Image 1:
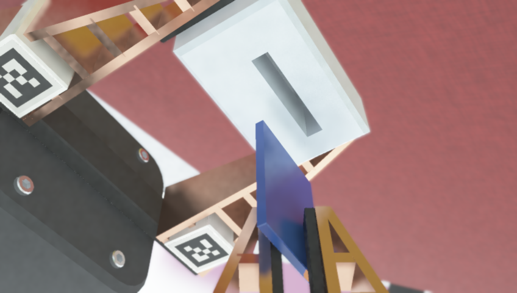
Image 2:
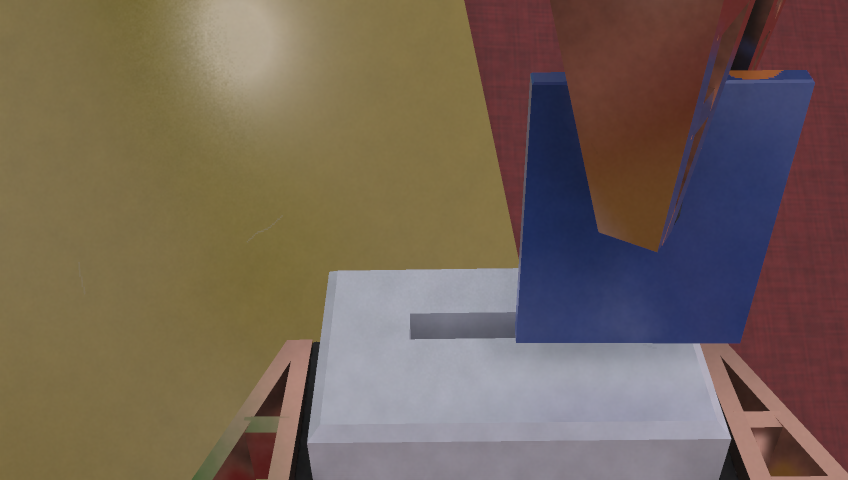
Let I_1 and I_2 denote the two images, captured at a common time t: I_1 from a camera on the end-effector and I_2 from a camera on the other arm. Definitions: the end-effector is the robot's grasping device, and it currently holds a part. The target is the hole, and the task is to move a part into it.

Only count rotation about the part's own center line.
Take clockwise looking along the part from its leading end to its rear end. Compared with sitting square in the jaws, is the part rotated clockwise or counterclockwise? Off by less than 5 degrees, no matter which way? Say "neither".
clockwise
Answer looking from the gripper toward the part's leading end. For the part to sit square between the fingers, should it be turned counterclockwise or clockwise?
clockwise
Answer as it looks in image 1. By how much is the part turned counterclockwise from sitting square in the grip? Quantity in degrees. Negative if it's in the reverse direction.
31
